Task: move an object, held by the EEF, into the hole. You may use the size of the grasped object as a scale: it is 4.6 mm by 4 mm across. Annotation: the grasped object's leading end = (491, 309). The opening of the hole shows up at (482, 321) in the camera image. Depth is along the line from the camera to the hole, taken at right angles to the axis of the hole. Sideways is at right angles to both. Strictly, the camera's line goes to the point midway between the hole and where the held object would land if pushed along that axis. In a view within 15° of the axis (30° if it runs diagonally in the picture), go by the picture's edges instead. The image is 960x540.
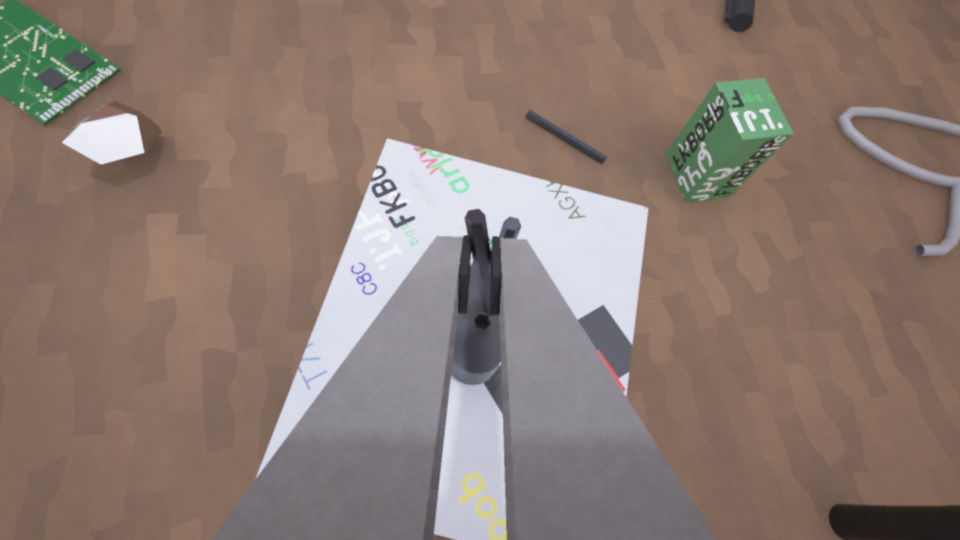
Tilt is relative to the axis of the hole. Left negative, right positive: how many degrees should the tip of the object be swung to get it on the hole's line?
-14°
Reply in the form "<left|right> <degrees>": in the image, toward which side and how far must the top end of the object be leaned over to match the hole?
right 14
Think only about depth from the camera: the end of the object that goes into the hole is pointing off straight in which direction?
Toward the camera
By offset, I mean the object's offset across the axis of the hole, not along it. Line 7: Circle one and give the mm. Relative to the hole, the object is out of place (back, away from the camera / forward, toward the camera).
Back, away from the camera, 1 mm
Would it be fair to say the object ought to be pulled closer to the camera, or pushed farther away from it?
pulled
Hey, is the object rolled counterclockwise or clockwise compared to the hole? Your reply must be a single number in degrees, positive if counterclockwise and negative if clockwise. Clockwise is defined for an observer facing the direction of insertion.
21
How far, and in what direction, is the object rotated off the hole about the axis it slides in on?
21 degrees counterclockwise
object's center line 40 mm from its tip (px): (476, 226)
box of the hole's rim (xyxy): [474, 313, 490, 328]
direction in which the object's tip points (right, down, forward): [0.10, 0.52, 0.85]
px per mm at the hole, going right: 3.4
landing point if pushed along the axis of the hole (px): (487, 320)
